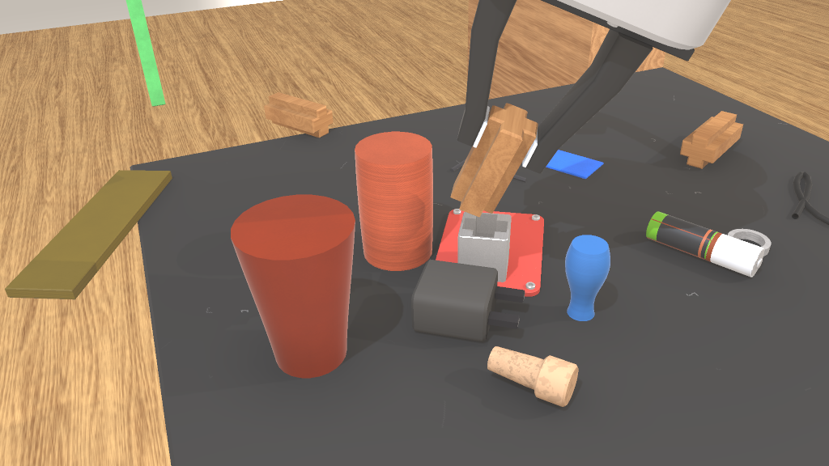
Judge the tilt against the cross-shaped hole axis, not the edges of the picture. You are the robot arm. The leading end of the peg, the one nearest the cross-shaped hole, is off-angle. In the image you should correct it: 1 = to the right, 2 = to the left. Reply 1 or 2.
1
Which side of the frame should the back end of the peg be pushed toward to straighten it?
Left
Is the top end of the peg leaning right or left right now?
Right
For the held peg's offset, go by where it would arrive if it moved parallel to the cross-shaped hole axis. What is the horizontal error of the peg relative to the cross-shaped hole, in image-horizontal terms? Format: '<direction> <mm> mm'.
left 7.8 mm
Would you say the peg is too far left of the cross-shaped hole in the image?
Yes
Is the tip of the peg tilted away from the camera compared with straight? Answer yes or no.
yes
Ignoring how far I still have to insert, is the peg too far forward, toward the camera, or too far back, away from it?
It's too far forward.
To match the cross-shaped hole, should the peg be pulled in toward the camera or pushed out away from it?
Pushed out
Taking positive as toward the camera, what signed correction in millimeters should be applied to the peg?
-4.4 mm
